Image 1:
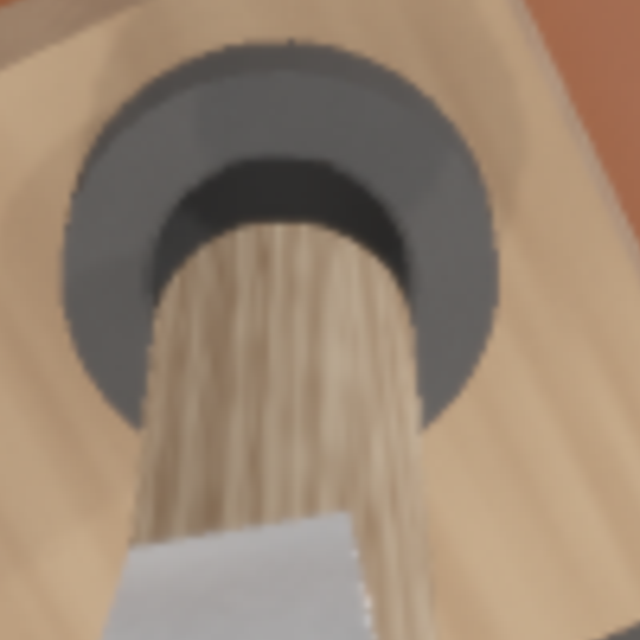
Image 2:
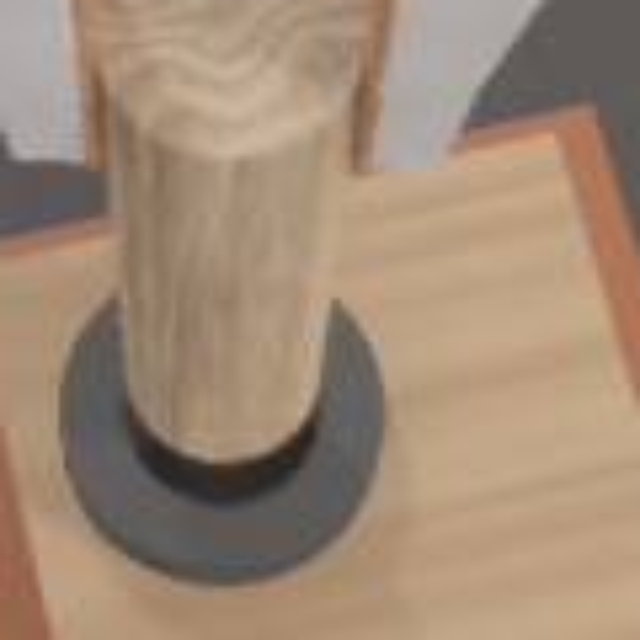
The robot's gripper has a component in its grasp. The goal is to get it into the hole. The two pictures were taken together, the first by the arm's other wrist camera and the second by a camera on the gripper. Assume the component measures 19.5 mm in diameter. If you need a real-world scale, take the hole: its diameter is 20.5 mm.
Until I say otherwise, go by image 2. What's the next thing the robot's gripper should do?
It's lined up and straight, so slide it straight in.
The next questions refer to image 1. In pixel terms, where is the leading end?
(282, 344)
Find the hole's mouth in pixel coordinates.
(279, 282)
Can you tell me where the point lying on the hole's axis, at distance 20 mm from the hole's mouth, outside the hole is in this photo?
(278, 385)
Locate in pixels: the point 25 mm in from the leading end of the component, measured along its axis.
(280, 489)
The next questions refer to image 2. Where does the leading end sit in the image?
(222, 368)
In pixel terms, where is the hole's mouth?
(221, 409)
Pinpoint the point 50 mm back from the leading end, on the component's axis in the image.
(227, 171)
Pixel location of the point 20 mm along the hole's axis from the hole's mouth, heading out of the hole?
(223, 347)
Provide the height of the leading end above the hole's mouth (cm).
1.2 cm
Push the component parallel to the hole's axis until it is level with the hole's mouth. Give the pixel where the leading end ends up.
(222, 406)
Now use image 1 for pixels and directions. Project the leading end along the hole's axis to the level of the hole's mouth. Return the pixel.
(283, 282)
